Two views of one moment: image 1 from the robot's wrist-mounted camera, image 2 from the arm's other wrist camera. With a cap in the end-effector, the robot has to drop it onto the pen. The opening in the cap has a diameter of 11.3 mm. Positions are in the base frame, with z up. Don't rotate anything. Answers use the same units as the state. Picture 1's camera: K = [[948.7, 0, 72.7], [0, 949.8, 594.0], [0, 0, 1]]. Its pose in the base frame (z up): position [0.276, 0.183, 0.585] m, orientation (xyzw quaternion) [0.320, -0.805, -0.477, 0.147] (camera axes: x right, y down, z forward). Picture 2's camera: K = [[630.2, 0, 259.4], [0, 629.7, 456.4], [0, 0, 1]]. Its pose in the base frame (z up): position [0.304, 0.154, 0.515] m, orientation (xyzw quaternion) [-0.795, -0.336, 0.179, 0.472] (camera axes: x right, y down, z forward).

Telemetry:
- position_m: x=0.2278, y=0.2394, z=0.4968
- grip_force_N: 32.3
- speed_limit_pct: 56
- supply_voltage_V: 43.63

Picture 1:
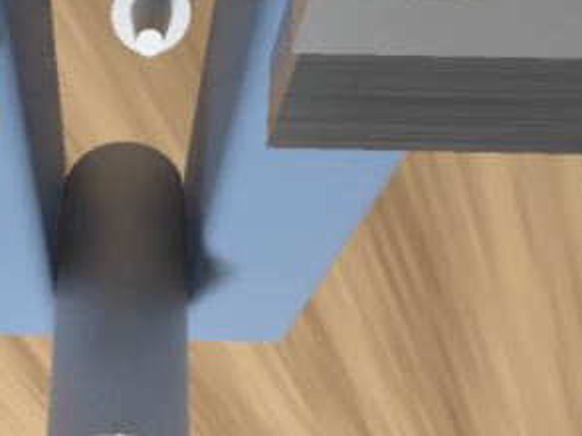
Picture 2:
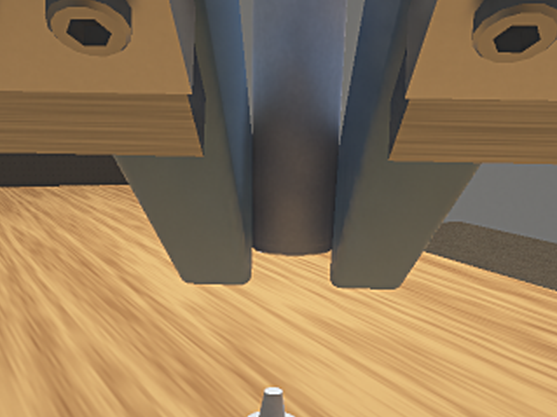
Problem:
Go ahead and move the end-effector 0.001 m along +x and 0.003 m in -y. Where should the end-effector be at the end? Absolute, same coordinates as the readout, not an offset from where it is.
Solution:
x=0.2288, y=0.2364, z=0.4968

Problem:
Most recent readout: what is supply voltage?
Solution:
43.63 V
